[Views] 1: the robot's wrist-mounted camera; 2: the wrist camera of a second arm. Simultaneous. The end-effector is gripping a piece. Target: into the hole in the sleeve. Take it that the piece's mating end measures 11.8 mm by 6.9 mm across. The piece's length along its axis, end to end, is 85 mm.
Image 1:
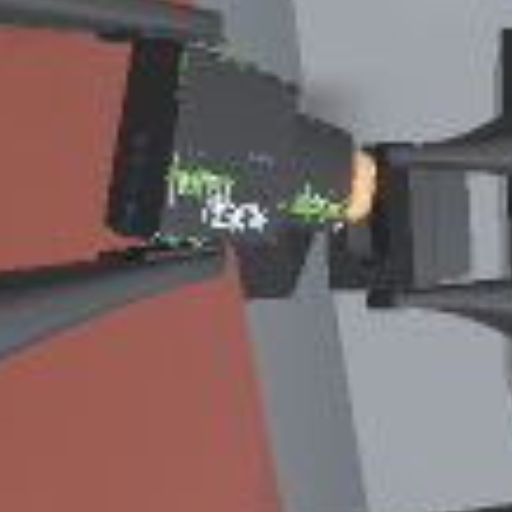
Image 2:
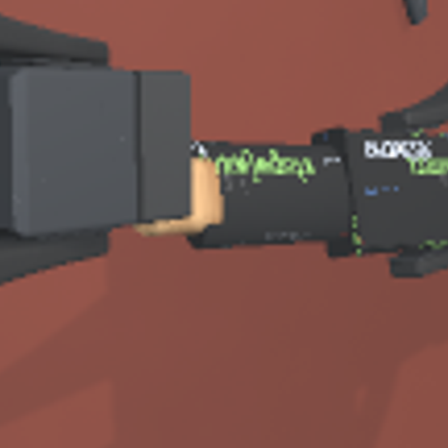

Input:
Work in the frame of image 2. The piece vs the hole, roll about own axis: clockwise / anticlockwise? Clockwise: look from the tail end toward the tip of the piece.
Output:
clockwise
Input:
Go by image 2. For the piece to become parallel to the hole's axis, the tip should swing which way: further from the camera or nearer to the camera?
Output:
nearer
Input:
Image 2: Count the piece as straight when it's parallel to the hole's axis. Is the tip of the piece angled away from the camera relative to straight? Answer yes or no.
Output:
yes
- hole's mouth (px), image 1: [368, 228]
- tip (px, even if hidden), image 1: [354, 185]
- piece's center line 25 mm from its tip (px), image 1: [309, 175]
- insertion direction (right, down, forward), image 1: [0.28, 0.04, 0.96]
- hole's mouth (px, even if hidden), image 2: [148, 145]
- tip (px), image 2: [142, 195]
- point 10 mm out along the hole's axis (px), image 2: [190, 143]
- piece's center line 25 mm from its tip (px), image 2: [255, 194]
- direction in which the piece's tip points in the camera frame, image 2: [-0.59, -0.03, -0.81]
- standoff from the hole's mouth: 0.8 mm
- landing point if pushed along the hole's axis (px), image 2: [139, 195]
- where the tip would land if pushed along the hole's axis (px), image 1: [355, 185]
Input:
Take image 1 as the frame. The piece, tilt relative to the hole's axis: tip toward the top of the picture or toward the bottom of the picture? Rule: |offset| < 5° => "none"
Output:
none
